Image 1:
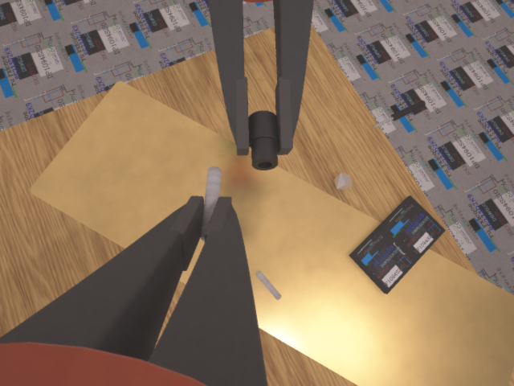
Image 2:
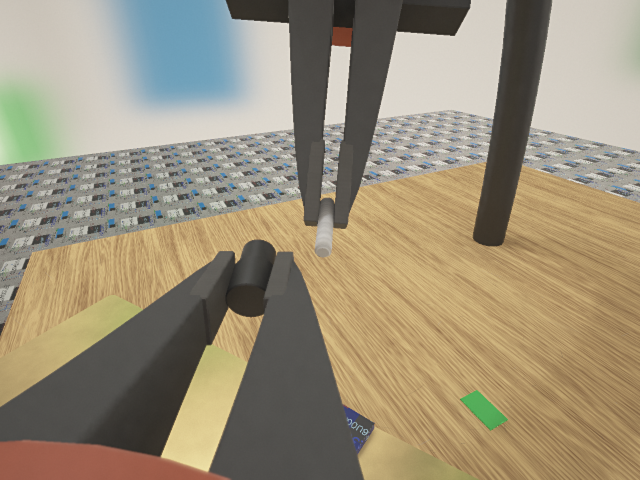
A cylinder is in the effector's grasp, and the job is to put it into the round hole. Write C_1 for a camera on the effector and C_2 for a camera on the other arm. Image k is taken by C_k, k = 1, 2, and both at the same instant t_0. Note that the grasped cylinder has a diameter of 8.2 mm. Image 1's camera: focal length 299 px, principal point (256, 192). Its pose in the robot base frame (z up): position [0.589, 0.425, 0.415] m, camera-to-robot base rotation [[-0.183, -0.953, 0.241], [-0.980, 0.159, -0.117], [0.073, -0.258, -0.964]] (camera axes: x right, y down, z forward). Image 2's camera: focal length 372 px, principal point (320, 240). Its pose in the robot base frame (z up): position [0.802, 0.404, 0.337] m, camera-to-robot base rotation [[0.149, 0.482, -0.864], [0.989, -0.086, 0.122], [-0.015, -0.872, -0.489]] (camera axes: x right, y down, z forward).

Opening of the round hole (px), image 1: (265, 165)
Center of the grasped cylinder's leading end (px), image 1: (214, 168)
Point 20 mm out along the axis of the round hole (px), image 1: (266, 196)
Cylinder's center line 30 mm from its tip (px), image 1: (210, 216)
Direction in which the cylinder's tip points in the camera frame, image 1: [0.02, -0.91, 0.42]
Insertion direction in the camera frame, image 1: [-0.04, -0.94, 0.35]
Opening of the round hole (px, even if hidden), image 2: (259, 252)
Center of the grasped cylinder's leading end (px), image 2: (322, 252)
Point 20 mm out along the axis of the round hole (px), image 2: (264, 229)
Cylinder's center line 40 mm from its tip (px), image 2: (327, 206)
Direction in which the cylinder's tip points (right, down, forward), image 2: [-0.07, 0.63, -0.78]
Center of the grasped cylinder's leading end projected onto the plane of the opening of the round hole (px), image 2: (322, 254)
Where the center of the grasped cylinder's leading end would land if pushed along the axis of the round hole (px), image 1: (214, 166)
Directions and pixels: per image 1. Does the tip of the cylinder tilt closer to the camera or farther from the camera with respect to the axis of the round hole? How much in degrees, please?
Farther, 4 degrees
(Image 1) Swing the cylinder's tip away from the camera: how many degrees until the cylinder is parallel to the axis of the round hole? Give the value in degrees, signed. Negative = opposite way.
-4
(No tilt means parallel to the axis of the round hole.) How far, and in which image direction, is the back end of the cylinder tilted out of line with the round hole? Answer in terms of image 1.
4° to the left
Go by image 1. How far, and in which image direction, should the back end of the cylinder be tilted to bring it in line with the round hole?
4° to the right
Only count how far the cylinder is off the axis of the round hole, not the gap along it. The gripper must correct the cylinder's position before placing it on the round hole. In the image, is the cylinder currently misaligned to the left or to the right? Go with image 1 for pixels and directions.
To the left
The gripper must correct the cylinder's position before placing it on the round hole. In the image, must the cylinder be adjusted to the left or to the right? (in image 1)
To the right
